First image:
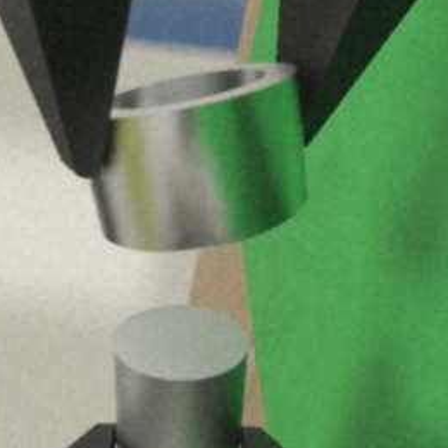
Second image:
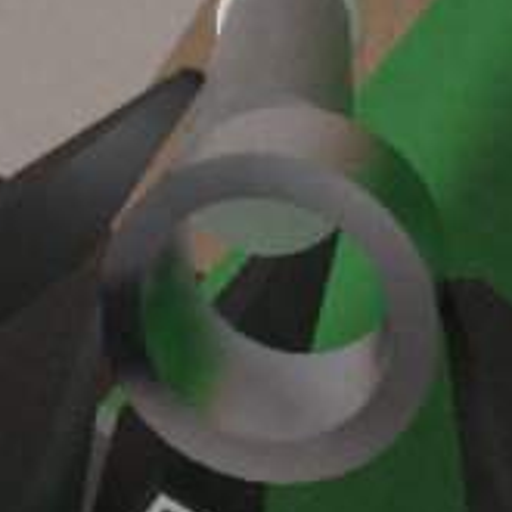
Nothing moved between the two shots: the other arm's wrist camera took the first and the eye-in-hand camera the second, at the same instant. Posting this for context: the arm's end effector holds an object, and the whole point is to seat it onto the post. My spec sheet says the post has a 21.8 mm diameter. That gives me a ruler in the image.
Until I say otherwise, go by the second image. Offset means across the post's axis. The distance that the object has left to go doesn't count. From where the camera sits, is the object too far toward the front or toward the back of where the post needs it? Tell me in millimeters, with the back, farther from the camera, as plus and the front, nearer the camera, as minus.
-1.7 mm
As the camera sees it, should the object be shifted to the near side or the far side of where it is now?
the far side
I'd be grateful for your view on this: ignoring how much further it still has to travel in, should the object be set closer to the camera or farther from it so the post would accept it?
farther
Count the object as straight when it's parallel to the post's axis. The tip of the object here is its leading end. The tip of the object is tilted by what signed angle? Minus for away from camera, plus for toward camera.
-7°
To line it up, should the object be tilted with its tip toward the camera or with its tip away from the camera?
Tilt it 7° with its tip toward the camera.
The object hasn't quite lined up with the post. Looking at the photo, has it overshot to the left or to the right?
It has overshot to the right.
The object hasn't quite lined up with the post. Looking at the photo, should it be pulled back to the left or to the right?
It should be pulled back to the left.
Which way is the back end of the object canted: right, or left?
It's canted left.
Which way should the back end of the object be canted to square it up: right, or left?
It should be canted right.
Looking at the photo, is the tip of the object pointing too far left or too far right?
It's pointing too far right.
